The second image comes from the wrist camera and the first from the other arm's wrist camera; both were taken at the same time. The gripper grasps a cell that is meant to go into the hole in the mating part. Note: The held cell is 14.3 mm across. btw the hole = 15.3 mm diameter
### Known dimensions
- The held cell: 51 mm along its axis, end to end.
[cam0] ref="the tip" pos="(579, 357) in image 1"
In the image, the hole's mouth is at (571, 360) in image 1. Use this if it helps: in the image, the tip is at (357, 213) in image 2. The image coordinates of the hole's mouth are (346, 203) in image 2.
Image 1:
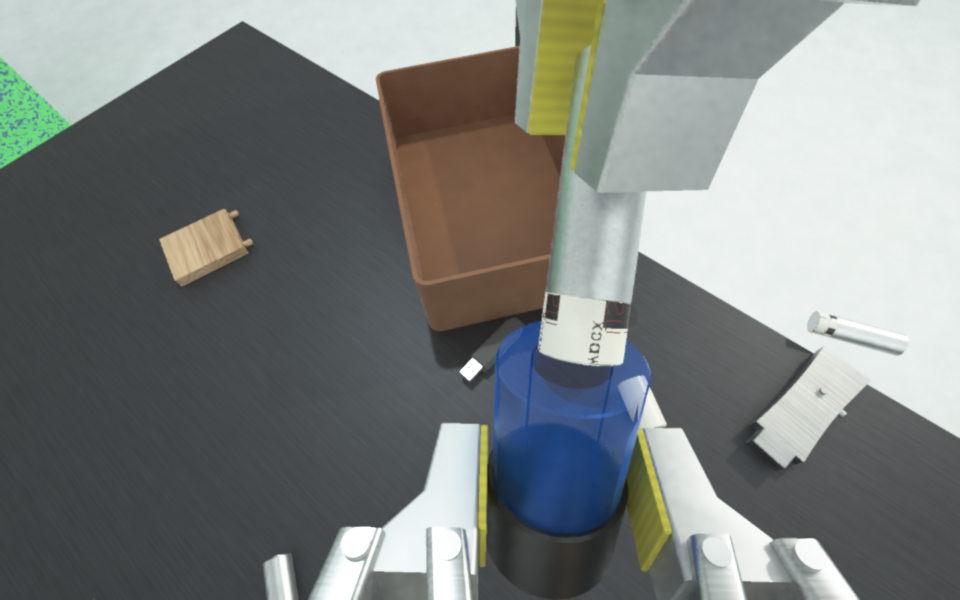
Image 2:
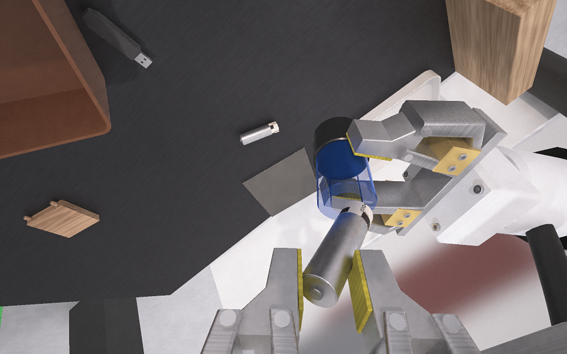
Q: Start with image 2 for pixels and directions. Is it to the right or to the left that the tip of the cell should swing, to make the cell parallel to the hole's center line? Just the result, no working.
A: left
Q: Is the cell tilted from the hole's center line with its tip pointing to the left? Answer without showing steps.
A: no
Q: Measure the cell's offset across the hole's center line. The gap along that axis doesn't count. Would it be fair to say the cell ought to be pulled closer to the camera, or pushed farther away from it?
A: pulled
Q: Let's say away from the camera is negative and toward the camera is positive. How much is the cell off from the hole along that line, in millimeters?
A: -3 mm
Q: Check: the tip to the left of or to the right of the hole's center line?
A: right
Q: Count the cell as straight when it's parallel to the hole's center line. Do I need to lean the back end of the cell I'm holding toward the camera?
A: No.
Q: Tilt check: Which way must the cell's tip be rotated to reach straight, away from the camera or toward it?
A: The tip must be rotated 20° toward the camera.
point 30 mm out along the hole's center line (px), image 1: (593, 207)
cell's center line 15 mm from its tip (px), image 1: (591, 270)
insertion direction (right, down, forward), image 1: [-0.01, 0.85, 0.52]
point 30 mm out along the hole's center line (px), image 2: (354, 259)
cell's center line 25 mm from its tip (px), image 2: (340, 245)
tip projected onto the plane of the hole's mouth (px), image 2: (356, 205)
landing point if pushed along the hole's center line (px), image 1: (576, 378)
